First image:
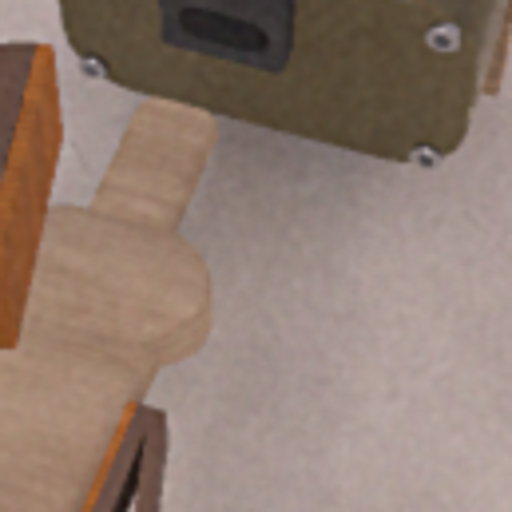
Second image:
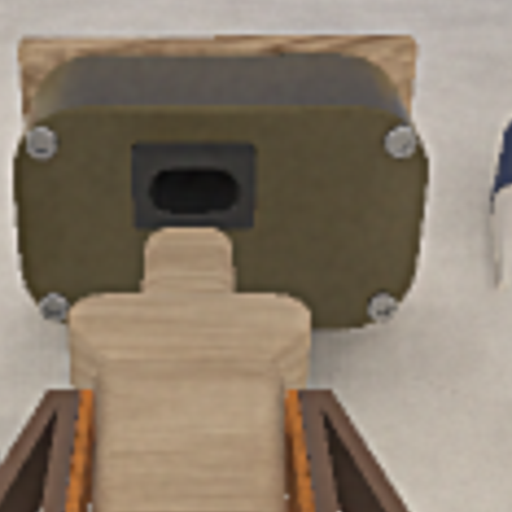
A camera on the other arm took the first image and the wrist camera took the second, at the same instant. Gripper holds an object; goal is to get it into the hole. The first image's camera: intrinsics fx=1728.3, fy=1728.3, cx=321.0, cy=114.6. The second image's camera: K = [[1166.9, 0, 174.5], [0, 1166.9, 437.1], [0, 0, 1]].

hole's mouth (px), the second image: [193, 193]
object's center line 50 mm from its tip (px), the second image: [189, 438]
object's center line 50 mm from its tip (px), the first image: [46, 408]
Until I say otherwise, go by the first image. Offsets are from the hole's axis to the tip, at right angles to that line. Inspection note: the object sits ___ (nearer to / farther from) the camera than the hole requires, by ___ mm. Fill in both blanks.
Farther from, 2 mm
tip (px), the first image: [181, 113]
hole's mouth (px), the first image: [221, 32]
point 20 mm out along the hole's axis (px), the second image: [194, 249]
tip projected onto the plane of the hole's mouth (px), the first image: [216, 37]
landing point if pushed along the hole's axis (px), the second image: [188, 201]
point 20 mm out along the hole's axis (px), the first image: [175, 134]
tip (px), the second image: [188, 243]
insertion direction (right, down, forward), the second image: [0.01, -0.57, 0.82]
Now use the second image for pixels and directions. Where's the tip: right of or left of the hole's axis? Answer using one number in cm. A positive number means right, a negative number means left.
-0.1
